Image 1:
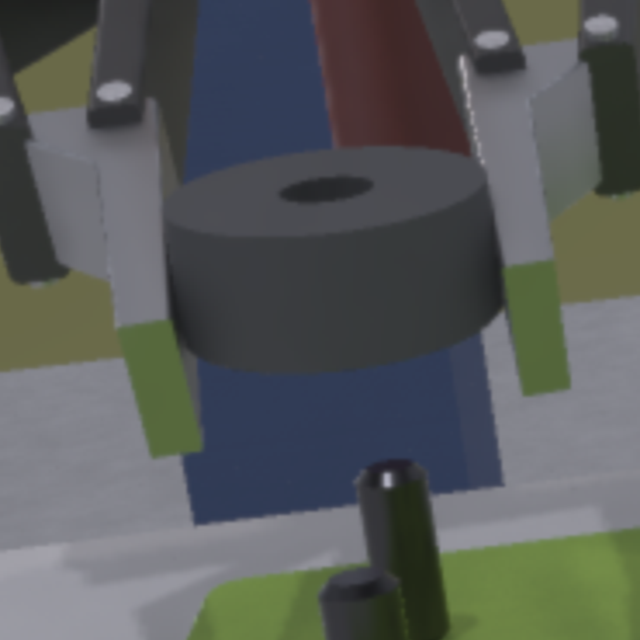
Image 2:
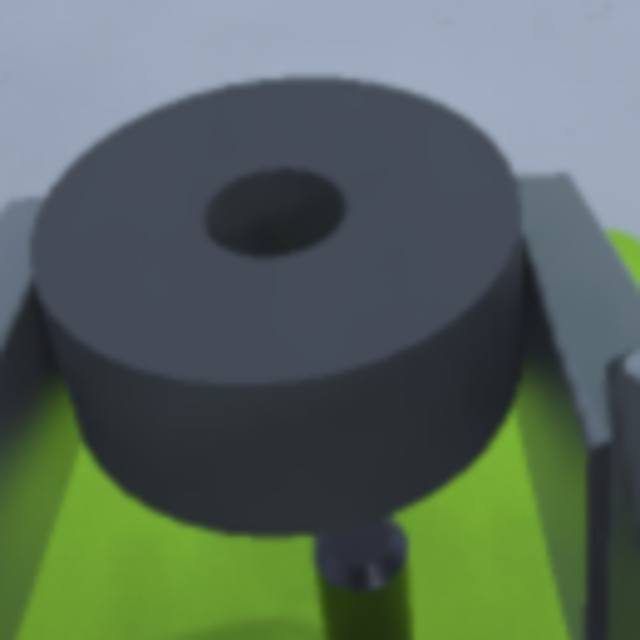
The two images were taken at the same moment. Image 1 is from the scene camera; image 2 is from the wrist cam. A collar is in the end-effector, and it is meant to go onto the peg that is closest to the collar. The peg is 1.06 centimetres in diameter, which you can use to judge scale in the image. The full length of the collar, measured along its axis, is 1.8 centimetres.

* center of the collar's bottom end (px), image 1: [345, 320]
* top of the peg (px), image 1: [356, 576]
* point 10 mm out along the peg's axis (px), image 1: [344, 503]
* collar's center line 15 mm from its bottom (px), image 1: [329, 208]
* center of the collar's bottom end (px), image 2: [297, 365]
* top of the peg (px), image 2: [359, 538]
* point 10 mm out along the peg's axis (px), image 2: [353, 484]
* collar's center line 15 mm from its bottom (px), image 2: [278, 235]
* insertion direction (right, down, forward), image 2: [0.05, 0.68, 0.73]
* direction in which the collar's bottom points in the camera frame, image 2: [0.08, 0.75, 0.66]
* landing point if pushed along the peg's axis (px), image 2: [324, 568]
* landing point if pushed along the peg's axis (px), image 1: [385, 563]
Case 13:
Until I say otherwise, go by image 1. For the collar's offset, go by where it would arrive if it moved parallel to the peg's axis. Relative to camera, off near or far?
Far
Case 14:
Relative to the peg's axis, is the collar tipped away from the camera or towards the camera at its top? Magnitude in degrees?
towards, 6°
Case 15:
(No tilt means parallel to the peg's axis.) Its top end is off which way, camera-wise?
Toward the camera.
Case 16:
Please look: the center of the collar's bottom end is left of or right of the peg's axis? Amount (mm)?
right, 3.9 mm
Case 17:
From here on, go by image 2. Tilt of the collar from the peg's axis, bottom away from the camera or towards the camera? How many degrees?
towards, 6°
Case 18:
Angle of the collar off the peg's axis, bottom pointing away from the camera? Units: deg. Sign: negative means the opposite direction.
-6
